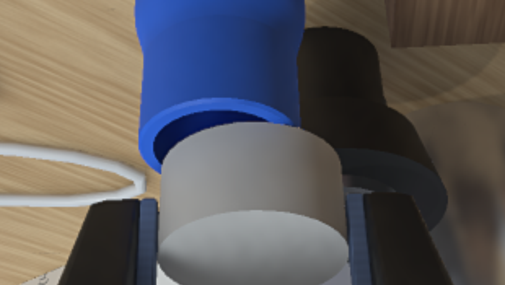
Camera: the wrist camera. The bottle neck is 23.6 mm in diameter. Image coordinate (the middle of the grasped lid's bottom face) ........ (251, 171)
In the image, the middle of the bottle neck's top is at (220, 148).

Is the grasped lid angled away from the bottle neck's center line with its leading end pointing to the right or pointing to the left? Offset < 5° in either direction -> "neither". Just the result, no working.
neither
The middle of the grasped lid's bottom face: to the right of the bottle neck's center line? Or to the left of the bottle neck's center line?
Right
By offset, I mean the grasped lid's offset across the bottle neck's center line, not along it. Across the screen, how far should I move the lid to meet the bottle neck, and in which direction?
4.5 mm to the left
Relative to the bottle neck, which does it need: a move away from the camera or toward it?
toward
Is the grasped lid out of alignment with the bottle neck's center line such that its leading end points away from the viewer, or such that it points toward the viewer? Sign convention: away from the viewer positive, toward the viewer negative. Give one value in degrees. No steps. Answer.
0.0
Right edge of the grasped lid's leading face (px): (340, 170)
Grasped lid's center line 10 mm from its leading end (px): (252, 232)
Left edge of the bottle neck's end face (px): (141, 149)
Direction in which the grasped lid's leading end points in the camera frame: [-0.03, -0.76, 0.65]
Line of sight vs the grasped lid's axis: 58.4°
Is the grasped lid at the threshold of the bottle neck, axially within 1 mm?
Yes
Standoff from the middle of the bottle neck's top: 0.2 mm
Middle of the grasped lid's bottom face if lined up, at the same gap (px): (220, 149)
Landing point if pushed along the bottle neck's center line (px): (251, 170)
